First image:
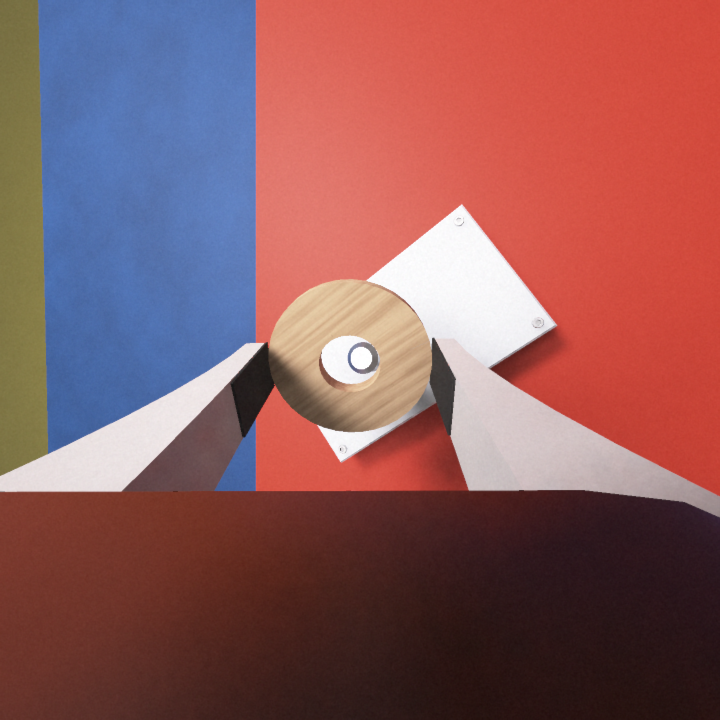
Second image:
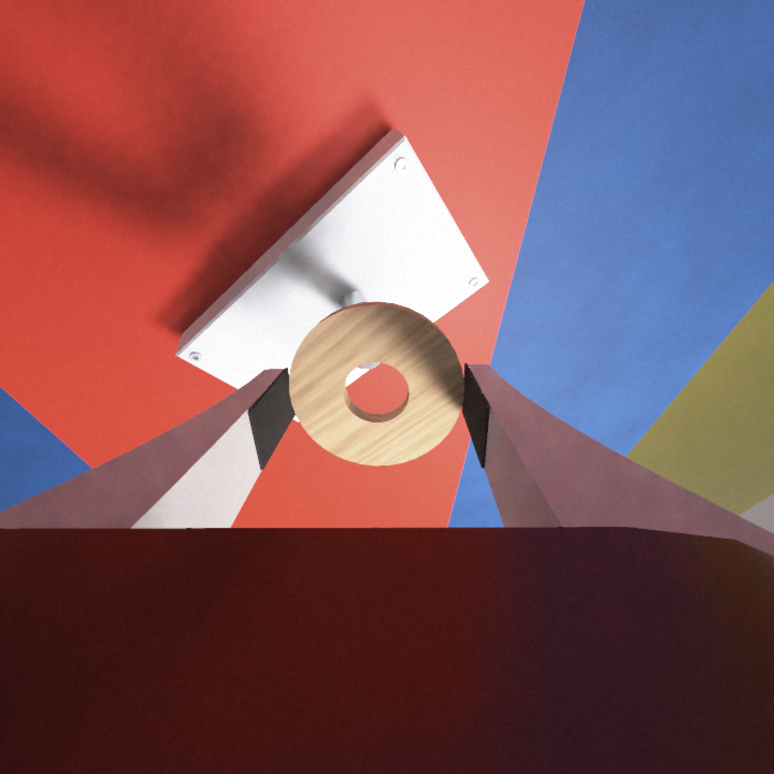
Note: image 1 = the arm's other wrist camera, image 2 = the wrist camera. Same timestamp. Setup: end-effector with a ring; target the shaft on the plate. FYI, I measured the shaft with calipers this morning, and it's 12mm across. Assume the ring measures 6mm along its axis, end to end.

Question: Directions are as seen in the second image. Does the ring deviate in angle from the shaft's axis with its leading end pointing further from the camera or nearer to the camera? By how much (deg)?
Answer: Further, 24°
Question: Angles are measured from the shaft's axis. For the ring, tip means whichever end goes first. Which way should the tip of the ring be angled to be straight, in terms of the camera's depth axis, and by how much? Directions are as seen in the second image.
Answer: Toward the camera, 24°
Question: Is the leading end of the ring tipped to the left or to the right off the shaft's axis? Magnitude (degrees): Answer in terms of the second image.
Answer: Right, 10°
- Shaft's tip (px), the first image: [361, 358]
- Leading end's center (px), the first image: [350, 357]
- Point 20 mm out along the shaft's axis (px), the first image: [343, 360]
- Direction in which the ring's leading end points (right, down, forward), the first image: [0.03, -0.40, 0.92]
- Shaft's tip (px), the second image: [369, 359]
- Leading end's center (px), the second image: [377, 385]
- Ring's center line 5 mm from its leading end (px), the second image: [376, 392]
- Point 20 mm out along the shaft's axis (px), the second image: [382, 402]
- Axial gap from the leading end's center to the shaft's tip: 12.1 mm
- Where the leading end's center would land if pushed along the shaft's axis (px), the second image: [369, 360]
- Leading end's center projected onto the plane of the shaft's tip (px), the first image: [361, 356]
